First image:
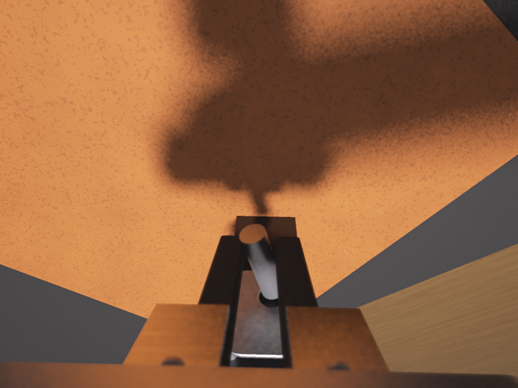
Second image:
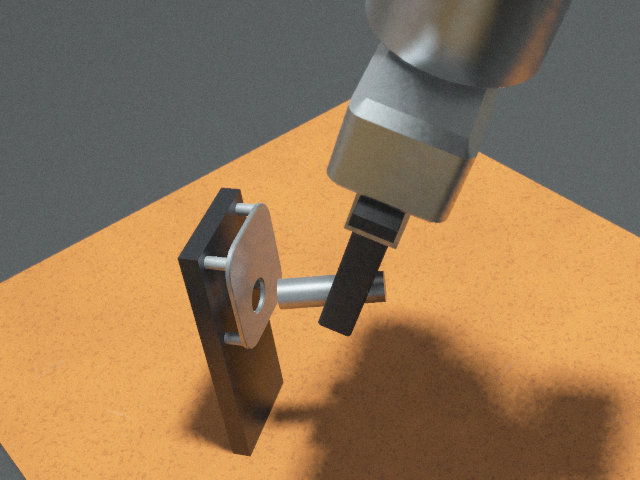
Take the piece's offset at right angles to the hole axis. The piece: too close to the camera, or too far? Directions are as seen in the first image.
Too close
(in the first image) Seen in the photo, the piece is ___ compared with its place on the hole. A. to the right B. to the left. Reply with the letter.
A
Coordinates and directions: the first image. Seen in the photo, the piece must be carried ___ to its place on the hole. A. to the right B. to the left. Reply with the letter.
B
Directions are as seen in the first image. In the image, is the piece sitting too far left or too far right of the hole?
Right
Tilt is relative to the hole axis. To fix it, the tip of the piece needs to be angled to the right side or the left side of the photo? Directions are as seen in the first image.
It needs to be angled to the left side.
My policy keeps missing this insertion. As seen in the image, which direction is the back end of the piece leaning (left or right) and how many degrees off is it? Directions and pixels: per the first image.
Left, 15 degrees
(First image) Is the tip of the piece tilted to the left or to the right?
The tip is tilted to the right.
